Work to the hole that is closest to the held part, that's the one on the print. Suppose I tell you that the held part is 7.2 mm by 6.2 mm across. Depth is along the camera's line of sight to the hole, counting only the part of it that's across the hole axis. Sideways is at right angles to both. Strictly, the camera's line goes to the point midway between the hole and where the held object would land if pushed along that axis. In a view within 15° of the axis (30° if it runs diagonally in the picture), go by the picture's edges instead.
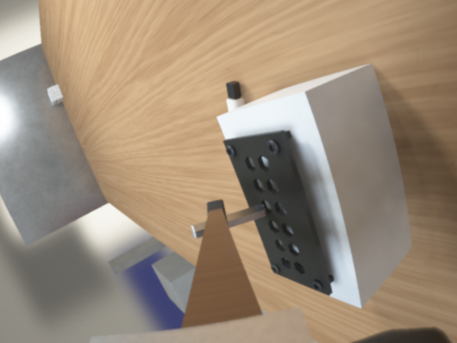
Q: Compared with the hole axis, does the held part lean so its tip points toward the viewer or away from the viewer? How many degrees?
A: Toward, 8°
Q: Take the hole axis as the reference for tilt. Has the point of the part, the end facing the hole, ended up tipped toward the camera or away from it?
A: Toward the camera
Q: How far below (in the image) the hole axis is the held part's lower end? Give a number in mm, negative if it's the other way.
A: 0
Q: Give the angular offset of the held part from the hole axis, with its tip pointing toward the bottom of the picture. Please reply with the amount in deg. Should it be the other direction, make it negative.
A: 14
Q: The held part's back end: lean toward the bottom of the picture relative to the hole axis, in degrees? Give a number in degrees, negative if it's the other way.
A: -14
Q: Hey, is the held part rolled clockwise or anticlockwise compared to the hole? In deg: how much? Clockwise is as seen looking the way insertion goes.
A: Unclear from this view: probably between 30° clockwise and 2° anticlockwise. A closer look or another angle would help.
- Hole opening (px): (266, 206)
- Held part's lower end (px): (263, 210)
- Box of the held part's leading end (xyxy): [260, 204, 265, 215]
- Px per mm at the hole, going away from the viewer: 1.0
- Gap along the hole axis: 2 mm
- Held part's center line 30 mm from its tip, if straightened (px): (212, 242)
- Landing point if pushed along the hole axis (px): (266, 208)
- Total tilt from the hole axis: 16°
